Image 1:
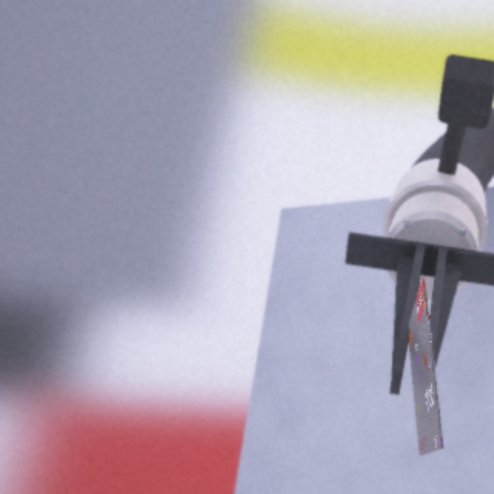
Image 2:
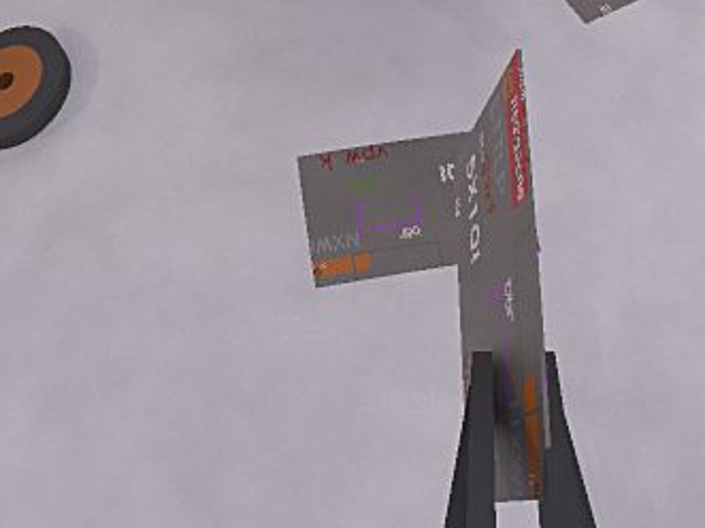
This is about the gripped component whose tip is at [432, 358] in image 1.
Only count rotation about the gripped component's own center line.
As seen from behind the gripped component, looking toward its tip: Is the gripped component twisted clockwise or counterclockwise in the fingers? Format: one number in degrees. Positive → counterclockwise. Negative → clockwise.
-15.1
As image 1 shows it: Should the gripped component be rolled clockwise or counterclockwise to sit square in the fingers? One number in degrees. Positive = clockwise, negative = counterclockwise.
15.1
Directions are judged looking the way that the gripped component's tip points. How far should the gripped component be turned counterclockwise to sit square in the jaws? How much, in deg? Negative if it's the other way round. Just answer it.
15.1
